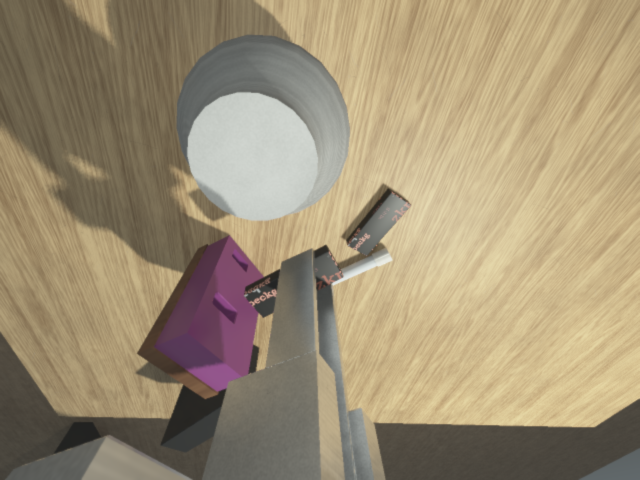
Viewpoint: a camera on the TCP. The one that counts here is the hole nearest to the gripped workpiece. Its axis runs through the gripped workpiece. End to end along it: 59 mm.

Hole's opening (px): (225, 307)
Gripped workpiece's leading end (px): (254, 302)
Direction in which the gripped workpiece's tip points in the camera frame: [-0.88, 0.47, 0.10]
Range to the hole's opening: 19.2 cm
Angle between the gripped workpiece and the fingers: 97 degrees
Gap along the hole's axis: 0.0240 m
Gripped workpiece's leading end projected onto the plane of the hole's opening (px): (223, 315)
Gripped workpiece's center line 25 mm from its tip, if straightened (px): (288, 288)
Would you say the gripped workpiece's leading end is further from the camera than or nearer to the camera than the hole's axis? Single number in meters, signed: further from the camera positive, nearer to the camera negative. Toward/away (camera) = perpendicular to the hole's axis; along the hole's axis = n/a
-0.0054
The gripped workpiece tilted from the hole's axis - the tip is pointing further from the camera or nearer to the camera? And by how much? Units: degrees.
5 degrees nearer
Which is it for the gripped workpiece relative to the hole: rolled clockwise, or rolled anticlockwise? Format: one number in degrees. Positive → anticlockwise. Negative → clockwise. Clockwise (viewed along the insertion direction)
-3
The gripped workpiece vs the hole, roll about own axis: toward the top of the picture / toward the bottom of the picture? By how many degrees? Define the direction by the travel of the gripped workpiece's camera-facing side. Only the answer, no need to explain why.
3 degrees up
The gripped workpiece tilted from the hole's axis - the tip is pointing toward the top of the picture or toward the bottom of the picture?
Down
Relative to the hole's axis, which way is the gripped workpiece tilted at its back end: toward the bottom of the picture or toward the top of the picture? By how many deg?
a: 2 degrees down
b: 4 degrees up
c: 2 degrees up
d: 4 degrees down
b
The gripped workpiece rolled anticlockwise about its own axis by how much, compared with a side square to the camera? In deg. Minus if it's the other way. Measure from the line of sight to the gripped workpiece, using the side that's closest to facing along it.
+33
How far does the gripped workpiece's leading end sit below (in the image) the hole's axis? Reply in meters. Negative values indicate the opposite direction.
+0.0042
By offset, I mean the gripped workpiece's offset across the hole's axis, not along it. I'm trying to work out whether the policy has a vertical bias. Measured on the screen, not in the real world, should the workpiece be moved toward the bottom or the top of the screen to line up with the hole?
Top
